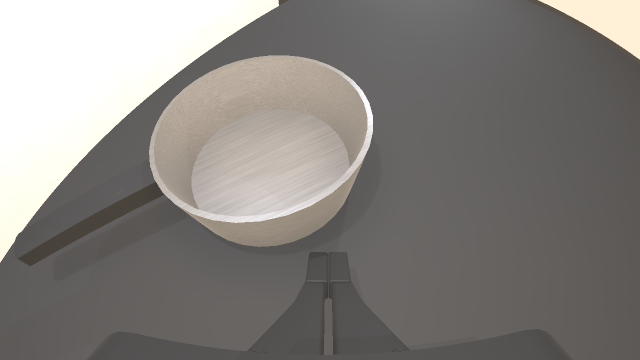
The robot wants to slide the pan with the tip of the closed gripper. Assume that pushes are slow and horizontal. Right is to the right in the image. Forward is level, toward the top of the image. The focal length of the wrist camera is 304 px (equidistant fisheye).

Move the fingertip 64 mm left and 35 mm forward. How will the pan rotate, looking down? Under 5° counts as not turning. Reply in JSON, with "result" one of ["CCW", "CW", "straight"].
{"result": "CW"}
